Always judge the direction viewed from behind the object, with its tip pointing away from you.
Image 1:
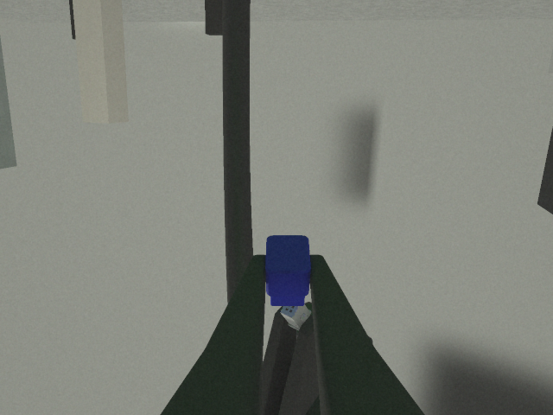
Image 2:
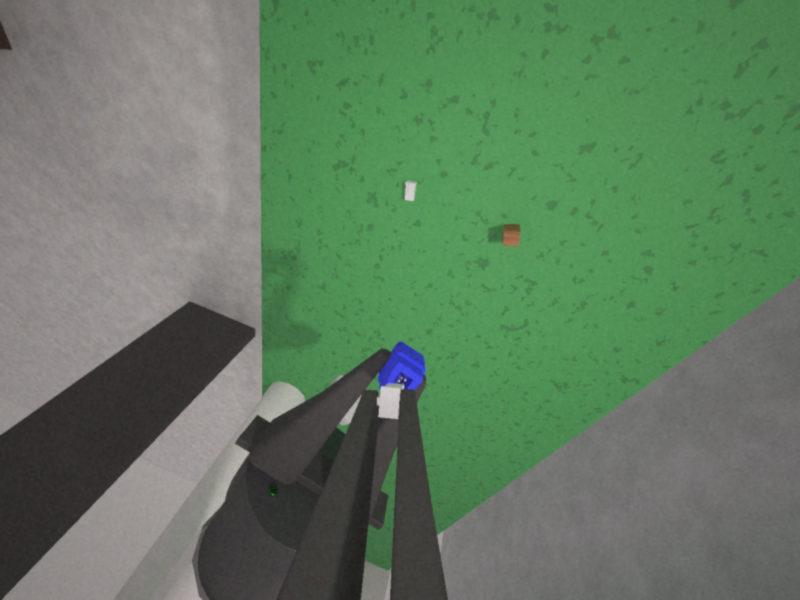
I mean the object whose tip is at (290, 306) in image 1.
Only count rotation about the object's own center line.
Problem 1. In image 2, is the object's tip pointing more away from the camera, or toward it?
away
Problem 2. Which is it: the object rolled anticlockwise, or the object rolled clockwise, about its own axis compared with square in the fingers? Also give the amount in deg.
clockwise, 5.8°
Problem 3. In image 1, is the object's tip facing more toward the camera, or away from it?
toward
